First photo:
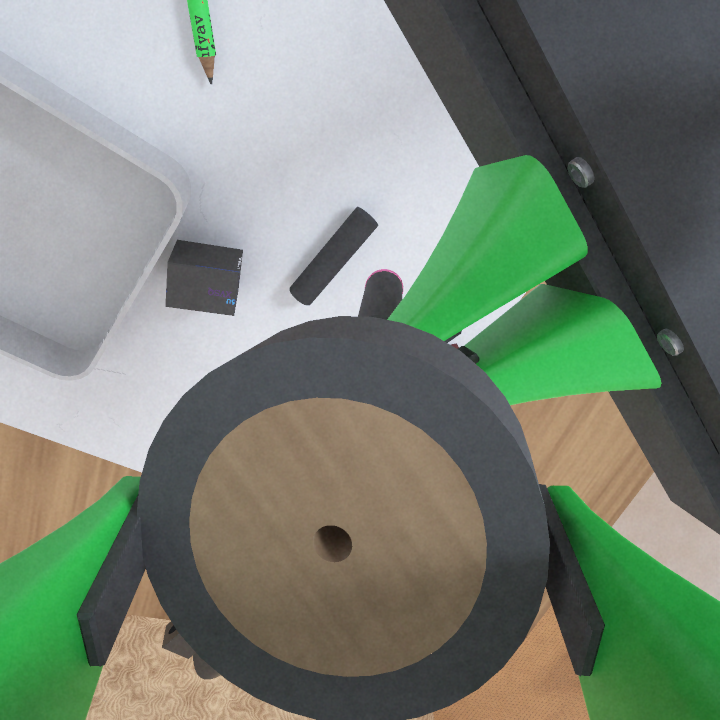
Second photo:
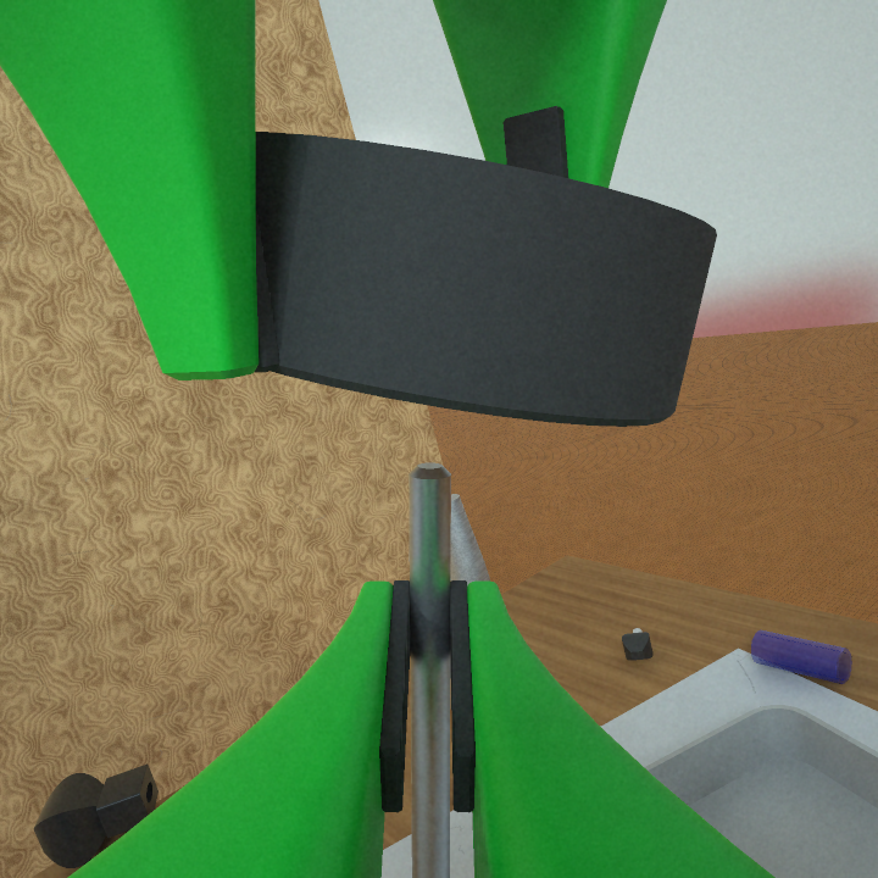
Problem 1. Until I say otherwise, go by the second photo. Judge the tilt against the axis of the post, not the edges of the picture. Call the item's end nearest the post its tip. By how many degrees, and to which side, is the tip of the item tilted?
10° to the left

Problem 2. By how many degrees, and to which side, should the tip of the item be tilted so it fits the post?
10° to the right
